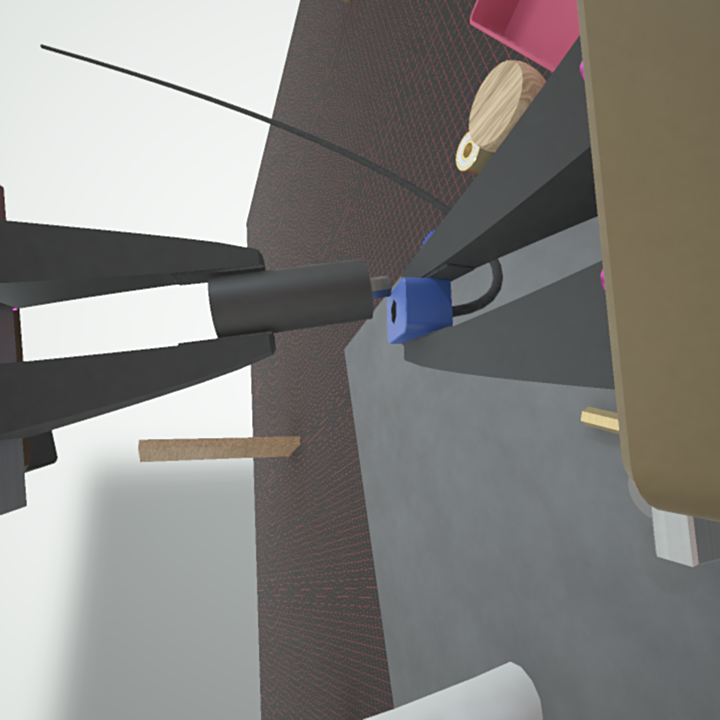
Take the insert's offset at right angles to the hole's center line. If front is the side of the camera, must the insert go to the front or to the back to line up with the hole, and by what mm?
To the front, 5.9 mm.
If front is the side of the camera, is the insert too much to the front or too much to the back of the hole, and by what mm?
Too much to the back, 5.9 mm.
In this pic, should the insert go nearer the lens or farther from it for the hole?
Nearer
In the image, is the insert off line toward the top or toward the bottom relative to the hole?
Toward the top
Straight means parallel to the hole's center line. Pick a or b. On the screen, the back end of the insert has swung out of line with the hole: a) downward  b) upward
a
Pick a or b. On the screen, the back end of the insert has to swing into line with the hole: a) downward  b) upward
b
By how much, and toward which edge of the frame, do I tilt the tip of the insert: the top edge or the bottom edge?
8.9° toward the bottom edge
